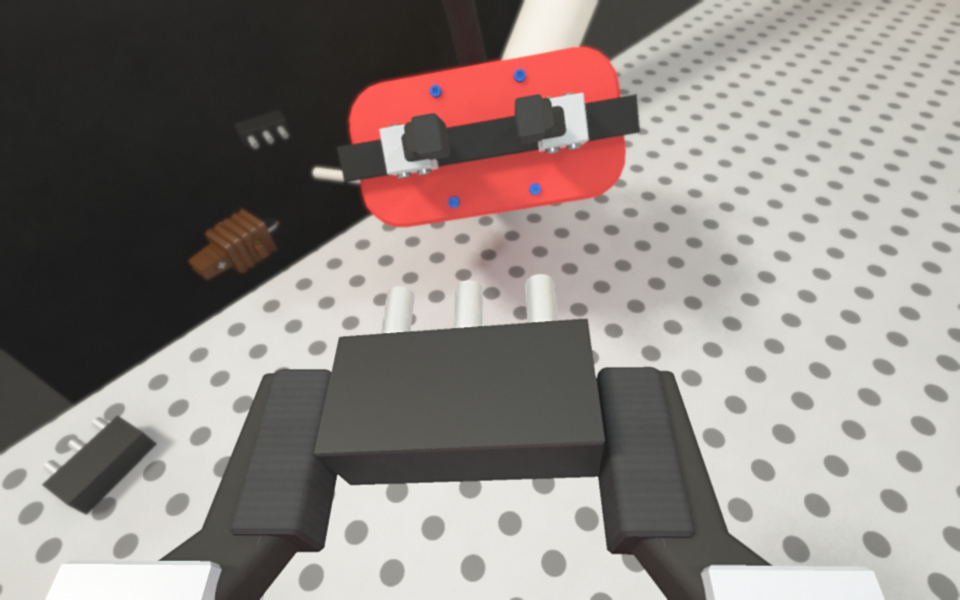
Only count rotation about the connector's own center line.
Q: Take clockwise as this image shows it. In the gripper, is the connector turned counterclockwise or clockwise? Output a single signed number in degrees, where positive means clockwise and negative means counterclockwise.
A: -7
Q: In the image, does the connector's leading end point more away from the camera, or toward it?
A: Away
